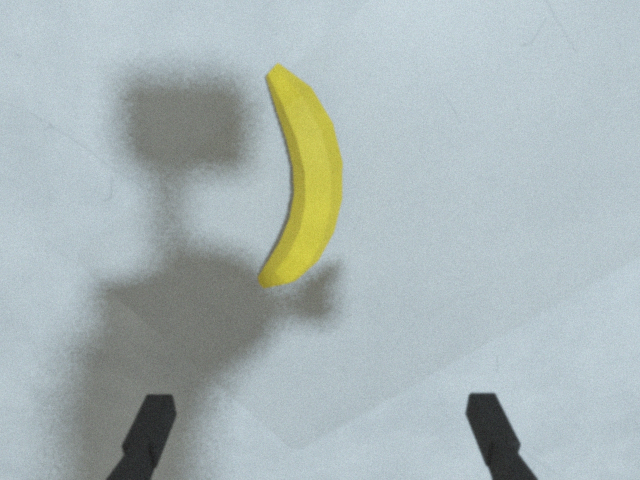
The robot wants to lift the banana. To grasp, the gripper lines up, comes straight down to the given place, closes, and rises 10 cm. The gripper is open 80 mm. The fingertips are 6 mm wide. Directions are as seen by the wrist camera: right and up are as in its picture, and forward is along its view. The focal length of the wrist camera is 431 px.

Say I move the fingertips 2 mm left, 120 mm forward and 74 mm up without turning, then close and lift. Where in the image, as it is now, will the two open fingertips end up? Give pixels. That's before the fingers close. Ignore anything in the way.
(244, 189) and (388, 188)

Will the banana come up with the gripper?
Yes.

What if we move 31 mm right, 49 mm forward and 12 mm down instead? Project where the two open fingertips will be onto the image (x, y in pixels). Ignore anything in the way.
(297, 388) and (503, 387)
